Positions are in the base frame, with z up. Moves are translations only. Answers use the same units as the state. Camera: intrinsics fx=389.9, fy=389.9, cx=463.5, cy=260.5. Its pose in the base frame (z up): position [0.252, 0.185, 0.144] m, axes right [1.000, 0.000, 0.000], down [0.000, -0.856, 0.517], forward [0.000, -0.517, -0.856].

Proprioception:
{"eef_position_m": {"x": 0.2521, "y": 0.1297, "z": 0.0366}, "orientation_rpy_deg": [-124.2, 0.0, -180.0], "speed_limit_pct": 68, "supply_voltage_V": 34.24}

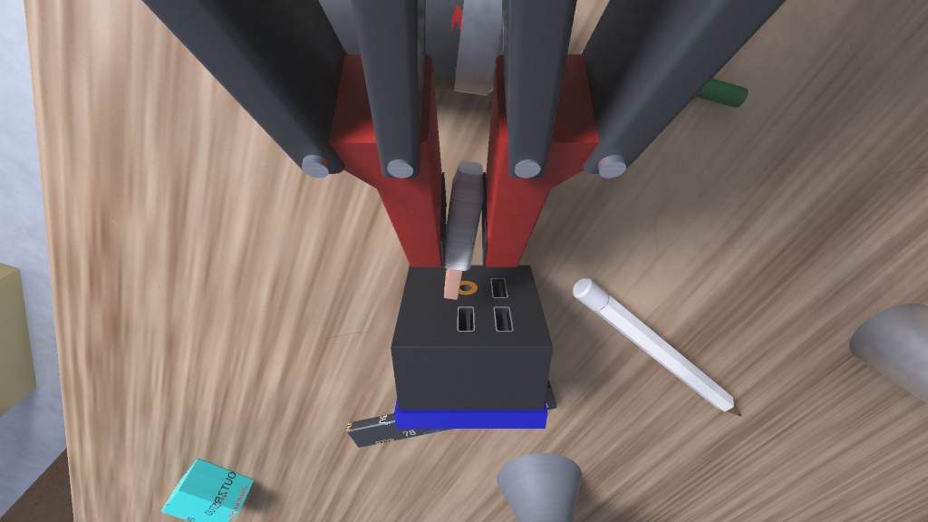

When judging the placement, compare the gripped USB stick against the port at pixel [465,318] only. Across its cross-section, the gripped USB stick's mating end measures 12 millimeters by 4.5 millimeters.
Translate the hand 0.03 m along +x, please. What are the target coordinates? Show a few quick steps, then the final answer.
Now at {"x": 0.2521, "y": 0.1297, "z": 0.0366}
Move by {"x": 0.0300, "y": 0.0000, "z": 0.0000}
x: 0.2521 + 0.0300 = 0.2821
y: 0.1297 + 0.0000 = 0.1297
z: 0.0366 + 0.0000 = 0.0366
Answer: {"x": 0.2821, "y": 0.1297, "z": 0.0366}
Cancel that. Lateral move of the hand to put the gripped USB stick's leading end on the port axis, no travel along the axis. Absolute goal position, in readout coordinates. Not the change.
{"x": 0.2571, "y": 0.1297, "z": 0.0384}
